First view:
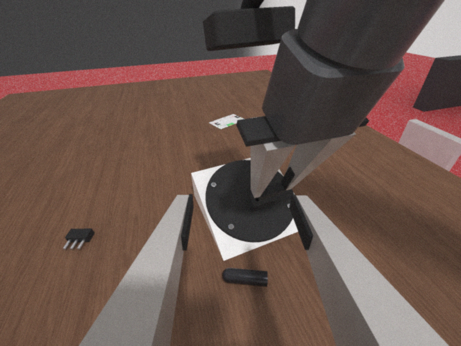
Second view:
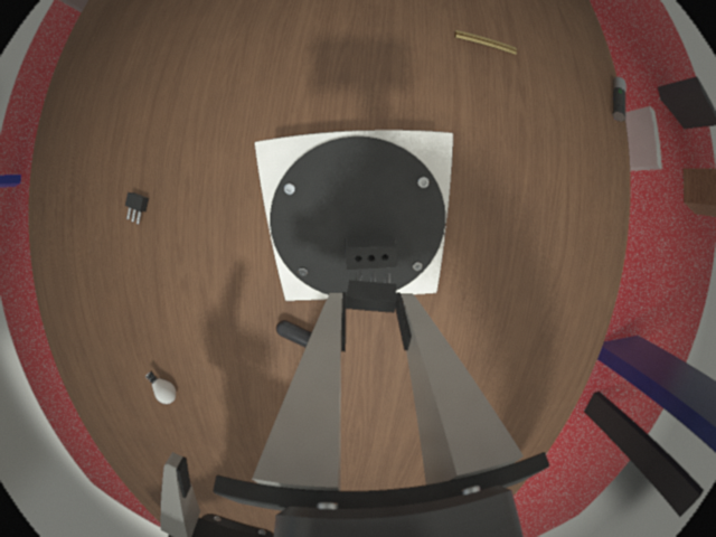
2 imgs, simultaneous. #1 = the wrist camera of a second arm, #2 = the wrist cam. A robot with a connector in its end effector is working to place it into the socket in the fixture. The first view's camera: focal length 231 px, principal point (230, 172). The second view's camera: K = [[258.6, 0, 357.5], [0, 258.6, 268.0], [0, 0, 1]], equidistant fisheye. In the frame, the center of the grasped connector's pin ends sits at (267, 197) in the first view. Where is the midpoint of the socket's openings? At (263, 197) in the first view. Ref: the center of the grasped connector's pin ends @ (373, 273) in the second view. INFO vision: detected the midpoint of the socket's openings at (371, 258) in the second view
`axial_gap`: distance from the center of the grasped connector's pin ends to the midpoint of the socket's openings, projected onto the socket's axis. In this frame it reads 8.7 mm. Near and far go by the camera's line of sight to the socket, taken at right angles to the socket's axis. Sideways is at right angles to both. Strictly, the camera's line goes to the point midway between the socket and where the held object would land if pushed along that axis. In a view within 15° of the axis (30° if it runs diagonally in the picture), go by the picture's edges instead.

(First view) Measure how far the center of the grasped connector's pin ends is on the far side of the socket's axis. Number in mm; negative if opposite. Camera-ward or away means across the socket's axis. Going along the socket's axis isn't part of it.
-3.0

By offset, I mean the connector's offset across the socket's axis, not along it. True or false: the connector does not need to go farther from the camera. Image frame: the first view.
False

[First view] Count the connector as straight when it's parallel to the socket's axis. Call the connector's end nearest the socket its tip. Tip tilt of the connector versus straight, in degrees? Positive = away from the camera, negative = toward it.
+10.2°

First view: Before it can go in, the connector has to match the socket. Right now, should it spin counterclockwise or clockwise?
counterclockwise

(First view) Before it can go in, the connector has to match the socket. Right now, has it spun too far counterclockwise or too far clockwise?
clockwise
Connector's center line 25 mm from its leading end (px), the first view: (271, 189)
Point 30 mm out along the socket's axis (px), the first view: (269, 184)
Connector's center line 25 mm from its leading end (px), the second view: (370, 305)
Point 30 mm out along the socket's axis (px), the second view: (376, 288)
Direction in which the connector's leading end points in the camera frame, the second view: [0.10, -0.63, 0.77]
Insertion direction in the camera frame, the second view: [-0.03, -0.53, 0.85]
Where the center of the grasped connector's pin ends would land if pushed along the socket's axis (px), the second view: (372, 265)
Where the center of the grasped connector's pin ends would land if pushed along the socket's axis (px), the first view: (265, 201)
